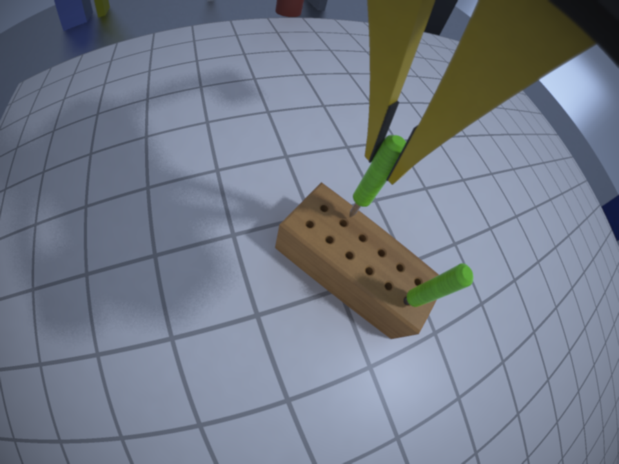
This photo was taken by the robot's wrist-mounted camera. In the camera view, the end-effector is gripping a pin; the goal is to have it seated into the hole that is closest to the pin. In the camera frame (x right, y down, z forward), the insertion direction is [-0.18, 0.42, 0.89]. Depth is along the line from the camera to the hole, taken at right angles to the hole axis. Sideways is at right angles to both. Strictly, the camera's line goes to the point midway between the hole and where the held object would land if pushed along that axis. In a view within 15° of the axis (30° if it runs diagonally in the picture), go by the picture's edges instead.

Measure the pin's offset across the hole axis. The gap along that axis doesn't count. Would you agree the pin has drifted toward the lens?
No

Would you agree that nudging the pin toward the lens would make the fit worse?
No

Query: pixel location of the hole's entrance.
(343, 222)

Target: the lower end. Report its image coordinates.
(349, 217)

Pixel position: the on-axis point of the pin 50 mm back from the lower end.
(389, 156)

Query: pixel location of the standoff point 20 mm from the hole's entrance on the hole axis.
(355, 203)

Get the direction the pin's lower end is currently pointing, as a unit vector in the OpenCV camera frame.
[-0.18, 0.42, 0.89]

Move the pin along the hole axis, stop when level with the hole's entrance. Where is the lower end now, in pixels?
(348, 219)

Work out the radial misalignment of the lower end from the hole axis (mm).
3.6 mm
